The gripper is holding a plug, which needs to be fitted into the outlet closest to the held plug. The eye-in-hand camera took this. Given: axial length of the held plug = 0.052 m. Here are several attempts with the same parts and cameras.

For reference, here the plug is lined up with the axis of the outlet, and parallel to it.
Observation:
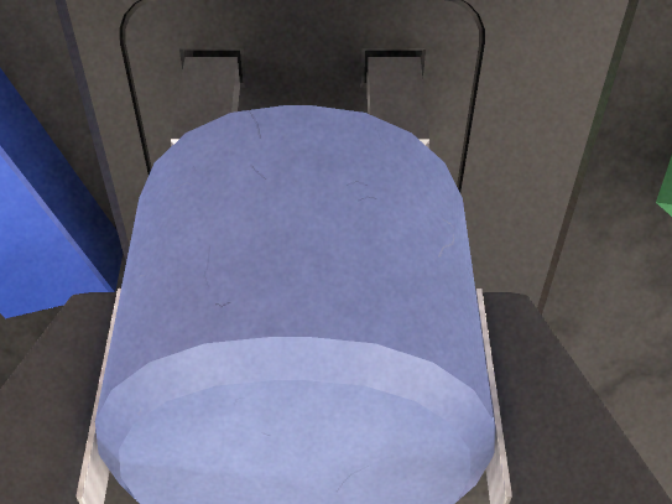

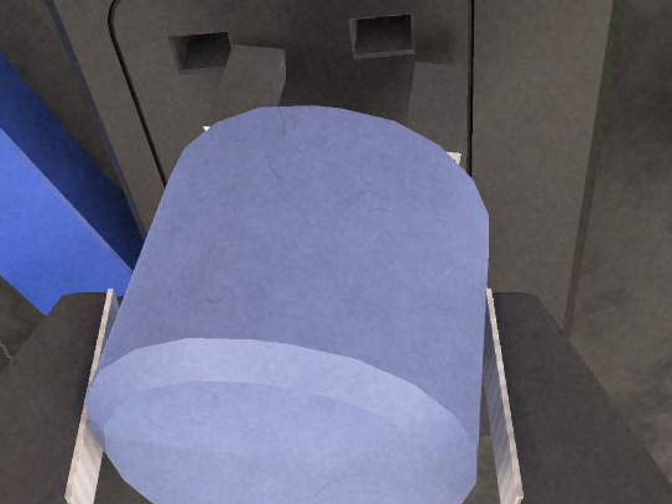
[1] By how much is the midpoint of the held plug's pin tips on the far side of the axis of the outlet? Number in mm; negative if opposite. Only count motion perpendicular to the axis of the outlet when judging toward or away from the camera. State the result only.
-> 2

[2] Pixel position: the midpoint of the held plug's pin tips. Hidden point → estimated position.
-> (347, 131)

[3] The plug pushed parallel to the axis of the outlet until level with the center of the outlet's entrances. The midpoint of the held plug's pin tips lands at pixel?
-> (347, 123)

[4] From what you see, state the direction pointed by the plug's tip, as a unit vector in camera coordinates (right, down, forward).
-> [0.15, -0.80, 0.58]

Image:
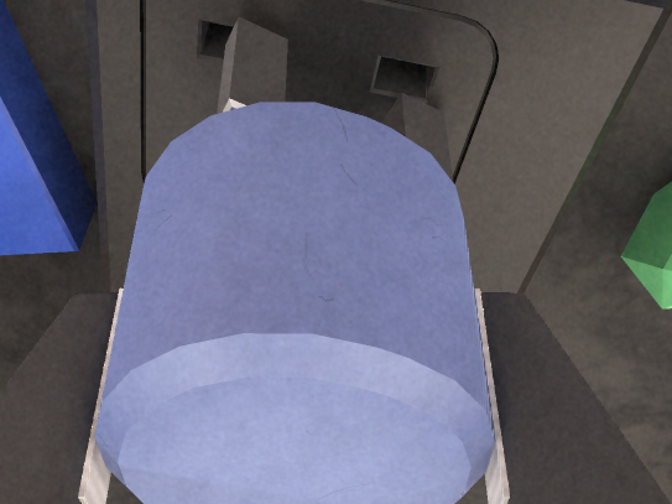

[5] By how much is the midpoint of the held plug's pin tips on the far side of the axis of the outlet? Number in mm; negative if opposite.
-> 0

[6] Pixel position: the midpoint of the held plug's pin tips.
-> (304, 133)

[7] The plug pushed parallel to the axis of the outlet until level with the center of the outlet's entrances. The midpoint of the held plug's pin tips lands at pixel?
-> (305, 127)

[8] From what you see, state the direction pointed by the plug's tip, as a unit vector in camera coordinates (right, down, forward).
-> [0.00, -0.80, 0.60]

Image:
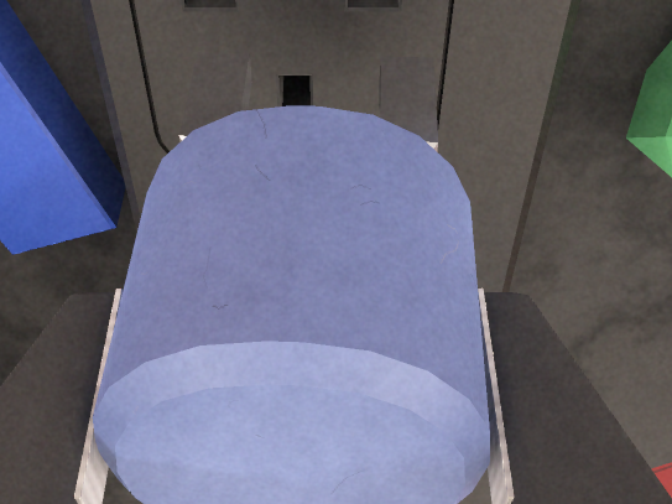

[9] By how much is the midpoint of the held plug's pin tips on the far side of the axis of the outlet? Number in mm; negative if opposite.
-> 1

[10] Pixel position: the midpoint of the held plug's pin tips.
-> (316, 130)

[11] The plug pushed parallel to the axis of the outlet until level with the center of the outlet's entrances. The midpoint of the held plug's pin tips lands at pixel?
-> (317, 62)

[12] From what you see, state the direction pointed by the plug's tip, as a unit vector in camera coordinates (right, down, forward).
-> [0.04, -0.81, 0.59]

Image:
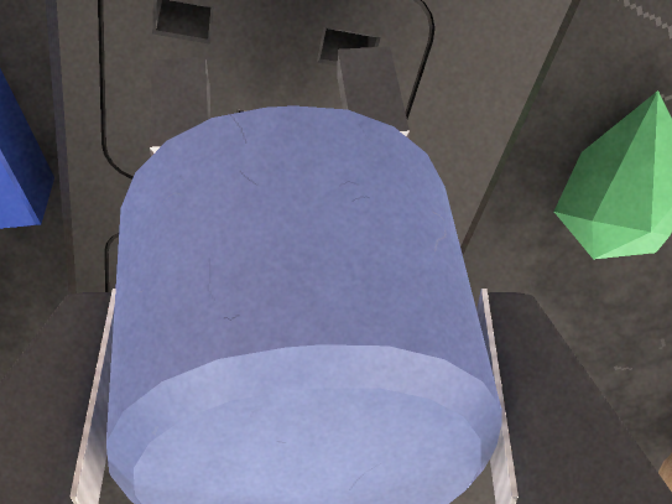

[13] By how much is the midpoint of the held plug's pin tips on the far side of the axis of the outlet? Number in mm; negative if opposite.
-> -3

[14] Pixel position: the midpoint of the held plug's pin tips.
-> (276, 128)

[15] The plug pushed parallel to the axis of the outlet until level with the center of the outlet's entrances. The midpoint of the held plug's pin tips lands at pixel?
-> (279, 78)

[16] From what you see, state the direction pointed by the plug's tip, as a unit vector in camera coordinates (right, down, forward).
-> [-0.10, -0.81, 0.57]

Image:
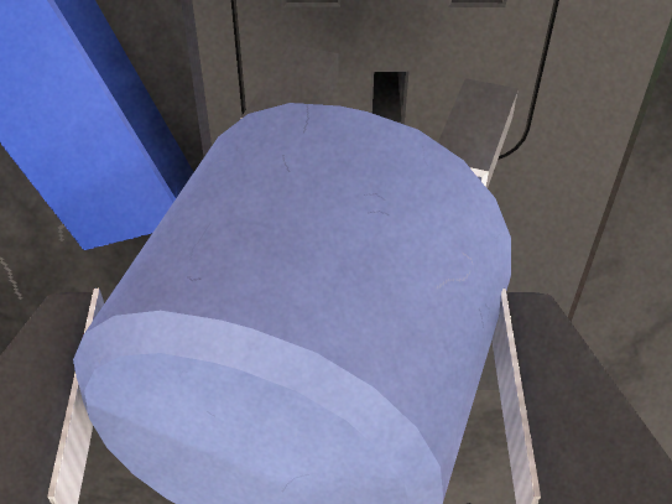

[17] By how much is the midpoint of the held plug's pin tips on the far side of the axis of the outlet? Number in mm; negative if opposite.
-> 2

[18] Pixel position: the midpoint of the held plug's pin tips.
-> (396, 142)

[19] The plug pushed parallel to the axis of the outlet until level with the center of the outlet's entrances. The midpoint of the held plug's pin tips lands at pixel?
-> (391, 67)

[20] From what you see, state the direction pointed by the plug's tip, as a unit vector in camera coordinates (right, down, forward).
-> [0.33, -0.75, 0.57]

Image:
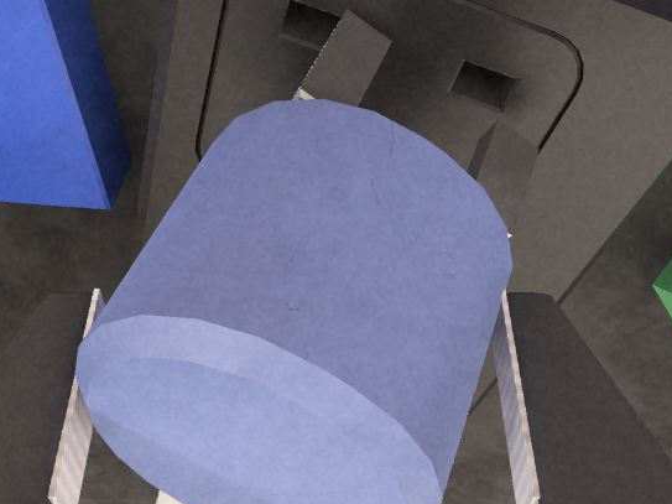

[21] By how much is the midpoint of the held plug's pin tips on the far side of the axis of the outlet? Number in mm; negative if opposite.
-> 1

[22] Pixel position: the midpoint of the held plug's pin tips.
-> (397, 137)

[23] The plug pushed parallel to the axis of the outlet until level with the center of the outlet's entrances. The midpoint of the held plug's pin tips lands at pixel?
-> (398, 130)

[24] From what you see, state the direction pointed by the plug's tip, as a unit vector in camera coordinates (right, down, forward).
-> [0.33, -0.77, 0.55]

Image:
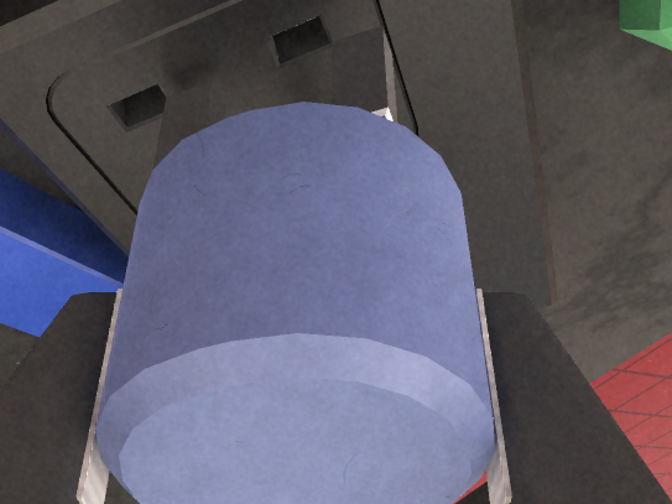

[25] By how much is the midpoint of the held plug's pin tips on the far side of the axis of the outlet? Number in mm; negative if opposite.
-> -2

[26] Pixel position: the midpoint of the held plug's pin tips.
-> (304, 133)

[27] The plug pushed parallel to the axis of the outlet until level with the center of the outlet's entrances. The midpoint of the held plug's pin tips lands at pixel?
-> (295, 101)

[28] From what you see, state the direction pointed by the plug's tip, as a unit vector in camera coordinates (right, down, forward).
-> [0.00, -0.80, 0.60]
